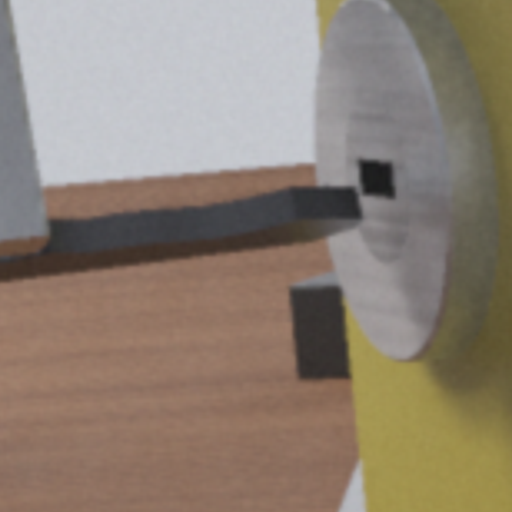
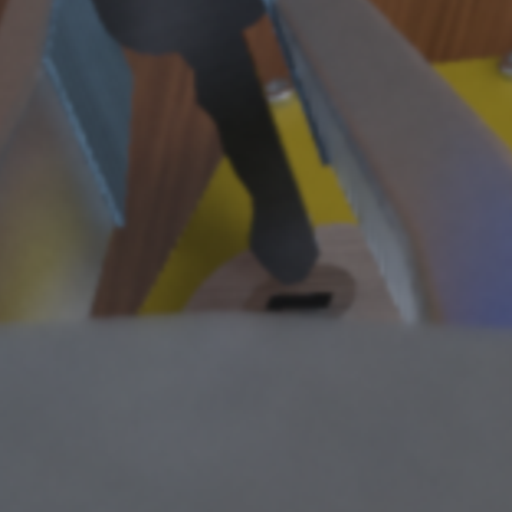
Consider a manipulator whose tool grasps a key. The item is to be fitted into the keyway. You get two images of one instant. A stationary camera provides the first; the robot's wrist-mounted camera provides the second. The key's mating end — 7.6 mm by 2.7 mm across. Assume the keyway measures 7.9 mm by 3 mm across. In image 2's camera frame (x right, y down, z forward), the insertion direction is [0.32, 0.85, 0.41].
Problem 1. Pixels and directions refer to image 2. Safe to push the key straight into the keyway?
No. Twist the key 20 deg clockwise, as seen from its rear end. Shift the key 0.6 mm to the left and 2.0 mm toward the viewer. Then guide it straight in.
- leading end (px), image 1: (356, 207)
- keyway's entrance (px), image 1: (377, 178)
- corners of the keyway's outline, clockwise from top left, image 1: (357, 157), (393, 161), (396, 199), (361, 195)
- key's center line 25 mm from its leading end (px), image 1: (51, 246)
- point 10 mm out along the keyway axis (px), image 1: (257, 194)
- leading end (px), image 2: (294, 276)
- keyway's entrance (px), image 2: (298, 302)
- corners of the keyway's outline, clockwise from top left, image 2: (270, 294), (334, 291), (327, 309), (263, 312)
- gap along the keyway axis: 2.1 mm
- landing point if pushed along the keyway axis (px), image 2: (300, 290)
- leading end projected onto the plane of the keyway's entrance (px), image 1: (381, 204)
